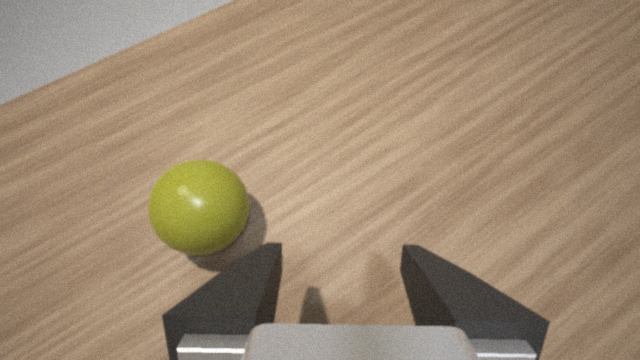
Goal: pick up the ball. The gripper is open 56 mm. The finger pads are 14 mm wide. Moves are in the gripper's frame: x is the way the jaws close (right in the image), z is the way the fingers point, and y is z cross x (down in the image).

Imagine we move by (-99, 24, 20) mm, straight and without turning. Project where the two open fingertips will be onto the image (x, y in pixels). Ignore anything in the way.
(110, 271) and (210, 273)

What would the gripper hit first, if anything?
Nothing
